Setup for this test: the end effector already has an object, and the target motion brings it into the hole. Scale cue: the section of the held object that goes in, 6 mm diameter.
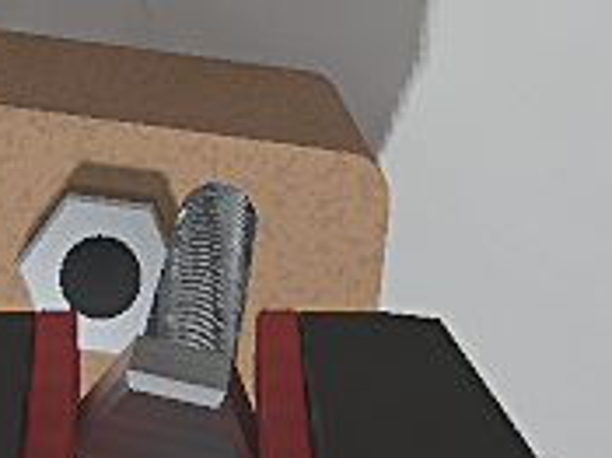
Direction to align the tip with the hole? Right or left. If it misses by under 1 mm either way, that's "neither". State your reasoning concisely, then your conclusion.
Tip at (218, 218), hole at (100, 277)
Gap along the axis ≈ 7.9 mm
Pushed straight in, it lands at (214, 185)
Its miss has a component of 111.9 px right
Scale that way ≈ 12.42 px/mm
Offset = 111.9 / 12.42 = 9.0 mm
So: Left
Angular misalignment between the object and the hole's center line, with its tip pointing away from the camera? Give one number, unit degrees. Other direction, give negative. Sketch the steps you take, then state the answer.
Tip at (218, 218)
20 mm back along its center line: (184, 367)
If it were straight, that would be at (231, 328)
The difference has a component of 42.8 px away from the camera
At about 17.27 px/mm, that's 42.8 / 17.27 = 2.5 mm
Its rear end leans asin(2.5 / 20) = 7° that way, so its tip points towards the camera
So: -7
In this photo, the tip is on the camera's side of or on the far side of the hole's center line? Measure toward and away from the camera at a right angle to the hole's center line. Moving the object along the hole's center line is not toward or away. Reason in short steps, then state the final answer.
Tip at (218, 218), hole at (100, 277)
Gap along the axis ≈ 7.9 mm
Pushed straight in, it lands at (214, 185)
Its miss has a component of 94.2 px towards the camera
Scale that way ≈ 12.77 px/mm
Offset = 94.2 / 12.77 = 7.4 mm
So: Camera's side
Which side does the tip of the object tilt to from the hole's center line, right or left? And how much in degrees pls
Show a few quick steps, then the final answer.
Tip at (218, 218)
20 mm back along its center line: (184, 367)
If it were straight, that would be at (231, 328)
The difference has a component of 45.2 px left
At about 16.69 px/mm, that's 45.2 / 16.69 = 2.7 mm
Its rear end leans asin(2.7 / 20) = 8° that way, so its tip points right
So: Right, 8 degrees
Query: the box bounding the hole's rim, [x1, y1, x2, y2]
[59, 235, 141, 320]
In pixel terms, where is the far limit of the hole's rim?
(99, 320)
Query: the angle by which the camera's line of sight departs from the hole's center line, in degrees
20 degrees
